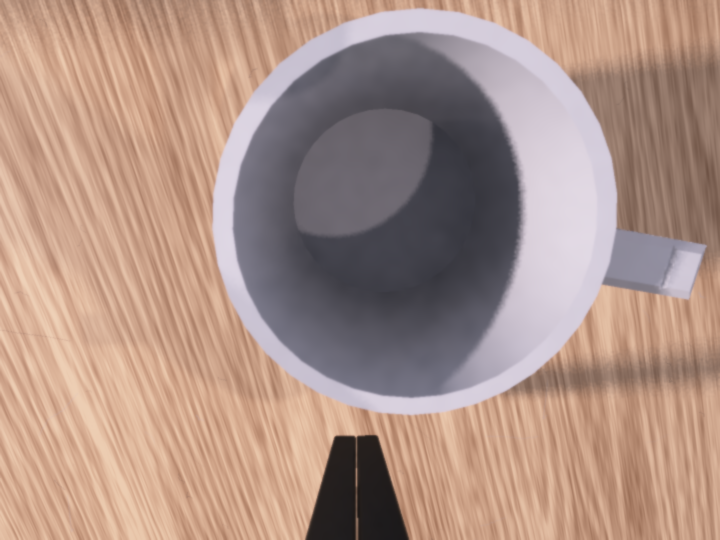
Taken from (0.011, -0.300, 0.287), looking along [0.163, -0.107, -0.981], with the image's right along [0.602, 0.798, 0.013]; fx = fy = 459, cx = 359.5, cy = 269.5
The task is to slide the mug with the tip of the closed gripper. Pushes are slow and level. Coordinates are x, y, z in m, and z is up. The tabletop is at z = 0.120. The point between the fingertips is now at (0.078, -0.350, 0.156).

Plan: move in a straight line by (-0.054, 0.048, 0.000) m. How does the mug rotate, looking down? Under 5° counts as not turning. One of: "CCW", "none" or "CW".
CW
